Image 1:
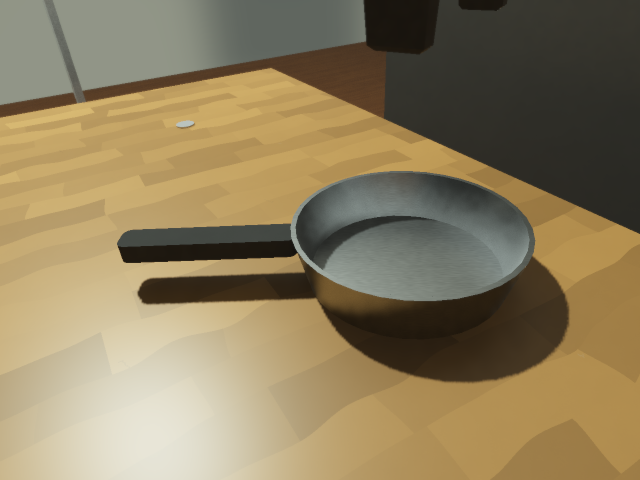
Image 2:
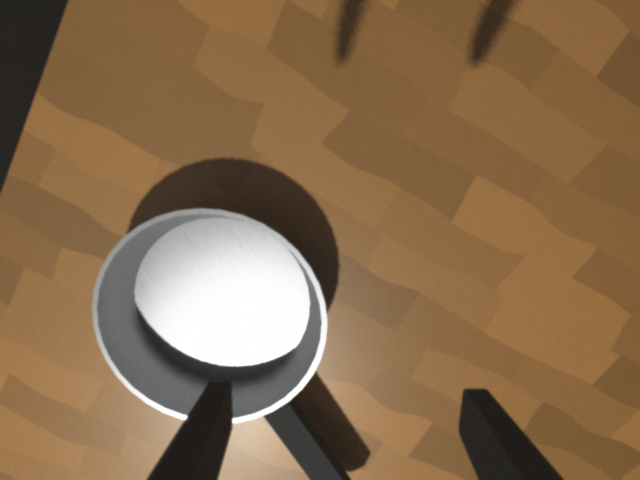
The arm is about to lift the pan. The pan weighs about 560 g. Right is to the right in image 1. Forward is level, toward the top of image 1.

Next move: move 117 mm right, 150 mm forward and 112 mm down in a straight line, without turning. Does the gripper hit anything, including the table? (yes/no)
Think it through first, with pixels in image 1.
Path of the gripper's tip: (447, 26) to (541, 145)
Height above the table: 180 mm to 68 mm
Nothing is in the way.
Answer: no
